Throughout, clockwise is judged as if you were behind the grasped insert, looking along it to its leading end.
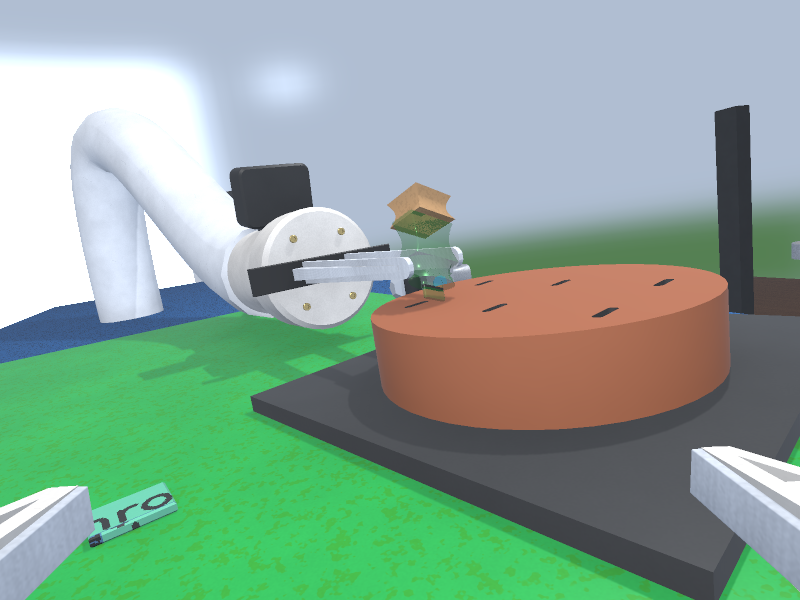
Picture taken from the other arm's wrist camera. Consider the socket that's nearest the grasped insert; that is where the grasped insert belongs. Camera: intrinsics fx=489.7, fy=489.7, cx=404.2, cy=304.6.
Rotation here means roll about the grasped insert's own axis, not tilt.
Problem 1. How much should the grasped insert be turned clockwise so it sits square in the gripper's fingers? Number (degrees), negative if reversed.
+13
